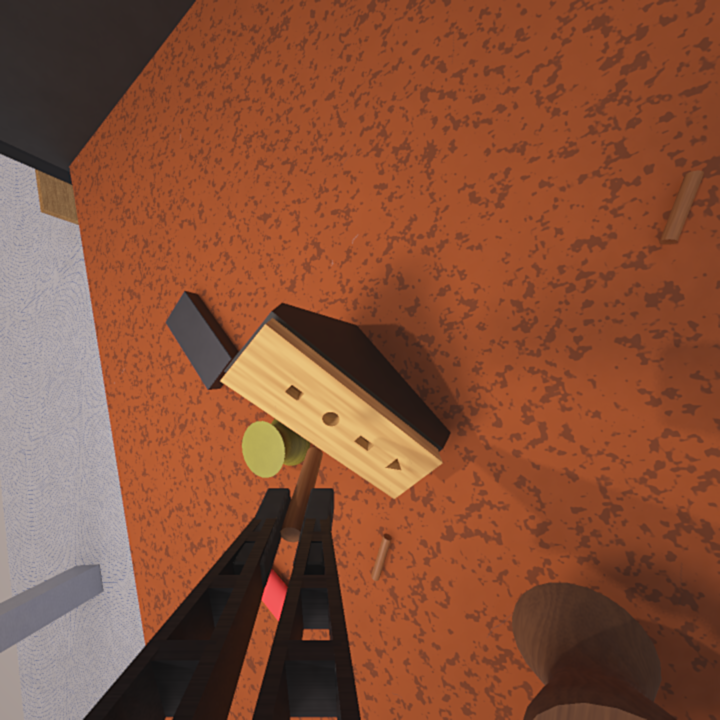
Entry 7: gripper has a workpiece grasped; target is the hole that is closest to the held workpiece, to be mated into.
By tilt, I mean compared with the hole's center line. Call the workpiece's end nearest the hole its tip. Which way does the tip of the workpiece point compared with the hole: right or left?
Right
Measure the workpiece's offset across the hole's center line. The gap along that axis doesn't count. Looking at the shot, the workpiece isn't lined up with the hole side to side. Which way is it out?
Left
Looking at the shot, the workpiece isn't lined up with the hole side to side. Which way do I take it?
Right
